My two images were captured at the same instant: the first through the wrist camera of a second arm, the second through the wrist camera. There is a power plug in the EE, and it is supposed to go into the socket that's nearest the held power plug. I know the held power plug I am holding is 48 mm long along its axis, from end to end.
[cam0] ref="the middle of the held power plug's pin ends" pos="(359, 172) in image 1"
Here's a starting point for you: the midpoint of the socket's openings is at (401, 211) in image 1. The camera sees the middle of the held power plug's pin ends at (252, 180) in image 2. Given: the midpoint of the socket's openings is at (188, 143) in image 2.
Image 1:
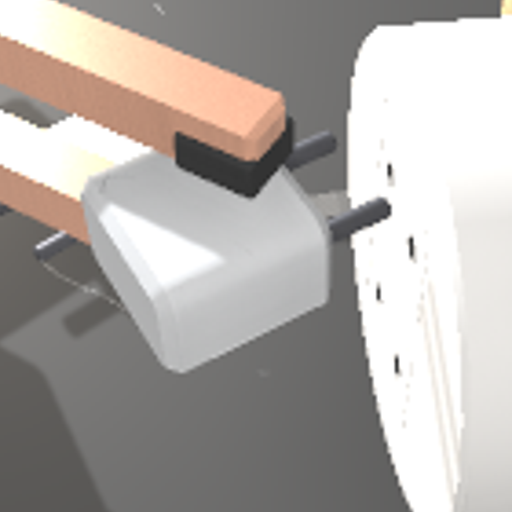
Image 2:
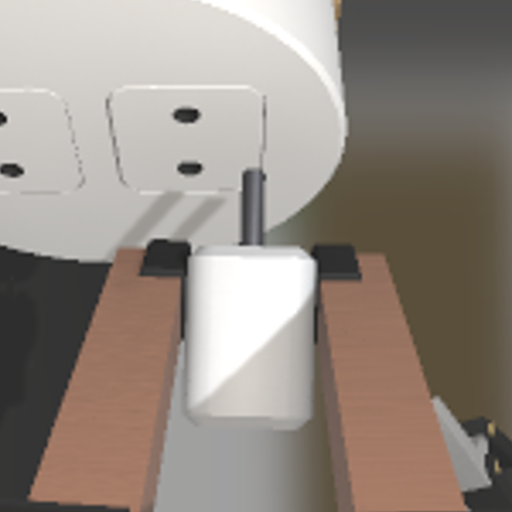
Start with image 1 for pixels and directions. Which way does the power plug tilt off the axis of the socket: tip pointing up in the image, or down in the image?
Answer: Up
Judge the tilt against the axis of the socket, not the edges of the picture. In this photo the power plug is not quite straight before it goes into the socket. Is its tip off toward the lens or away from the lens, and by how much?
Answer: Away from the lens, 12°
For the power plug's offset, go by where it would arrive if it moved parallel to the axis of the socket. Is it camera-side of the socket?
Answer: Yes.
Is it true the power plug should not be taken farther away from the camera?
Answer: No
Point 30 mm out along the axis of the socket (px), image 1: (246, 228)
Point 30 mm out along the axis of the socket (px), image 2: (186, 276)
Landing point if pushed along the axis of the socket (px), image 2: (251, 143)
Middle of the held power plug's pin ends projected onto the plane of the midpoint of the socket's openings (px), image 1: (406, 167)
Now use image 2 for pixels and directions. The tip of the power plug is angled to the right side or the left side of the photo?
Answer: It is angled to the right side.
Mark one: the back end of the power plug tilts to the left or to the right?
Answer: left
